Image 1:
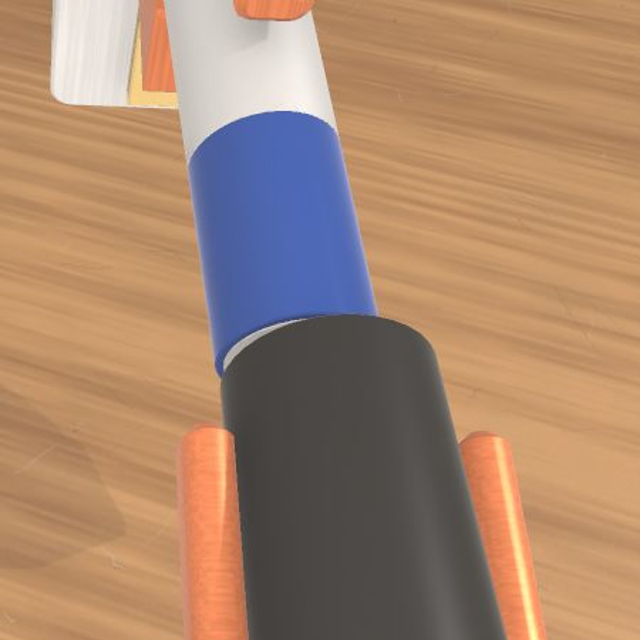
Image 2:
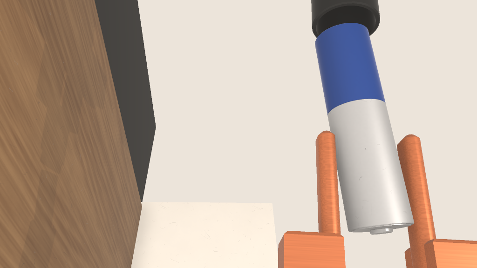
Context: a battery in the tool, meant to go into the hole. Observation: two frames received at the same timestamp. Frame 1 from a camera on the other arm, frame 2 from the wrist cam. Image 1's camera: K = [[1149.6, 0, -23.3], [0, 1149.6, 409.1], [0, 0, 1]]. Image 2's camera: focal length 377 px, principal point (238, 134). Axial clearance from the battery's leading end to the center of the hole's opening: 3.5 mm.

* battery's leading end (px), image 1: (298, 358)
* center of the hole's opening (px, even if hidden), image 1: (326, 379)
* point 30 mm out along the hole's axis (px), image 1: (291, 184)
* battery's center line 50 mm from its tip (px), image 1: (239, 28)
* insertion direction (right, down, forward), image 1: [-0.03, 0.82, -0.58]
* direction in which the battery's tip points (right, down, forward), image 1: [0.03, 0.89, -0.46]
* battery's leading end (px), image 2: (341, 38)
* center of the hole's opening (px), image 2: (345, 26)
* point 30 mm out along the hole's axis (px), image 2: (350, 102)
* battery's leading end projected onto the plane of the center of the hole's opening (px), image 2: (340, 30)
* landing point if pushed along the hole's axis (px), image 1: (302, 384)
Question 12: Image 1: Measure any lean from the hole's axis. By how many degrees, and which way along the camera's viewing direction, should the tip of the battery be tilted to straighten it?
9° toward the camera
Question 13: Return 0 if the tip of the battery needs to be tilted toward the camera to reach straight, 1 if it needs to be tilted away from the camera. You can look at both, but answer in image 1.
0
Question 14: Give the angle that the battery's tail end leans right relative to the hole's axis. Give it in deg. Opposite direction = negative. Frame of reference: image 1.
-1
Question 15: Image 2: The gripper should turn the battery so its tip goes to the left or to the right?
So the tip goes to the right.
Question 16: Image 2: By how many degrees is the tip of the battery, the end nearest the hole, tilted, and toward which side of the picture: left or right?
7° to the left
